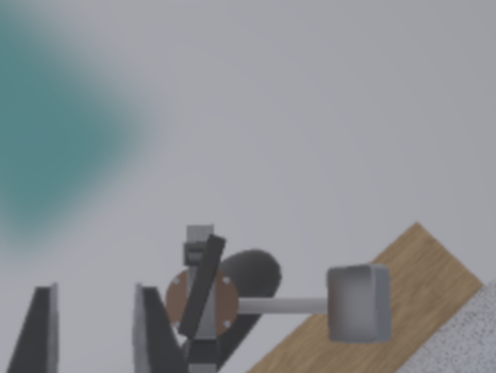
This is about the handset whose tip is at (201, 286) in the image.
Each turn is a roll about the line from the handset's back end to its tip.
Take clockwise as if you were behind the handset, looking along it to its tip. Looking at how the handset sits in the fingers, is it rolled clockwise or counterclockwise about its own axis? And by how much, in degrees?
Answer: 19° counterclockwise
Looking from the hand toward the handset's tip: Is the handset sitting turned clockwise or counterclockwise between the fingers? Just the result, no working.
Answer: counterclockwise
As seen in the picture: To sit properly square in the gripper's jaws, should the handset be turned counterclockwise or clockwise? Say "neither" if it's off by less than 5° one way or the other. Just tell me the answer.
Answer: counterclockwise
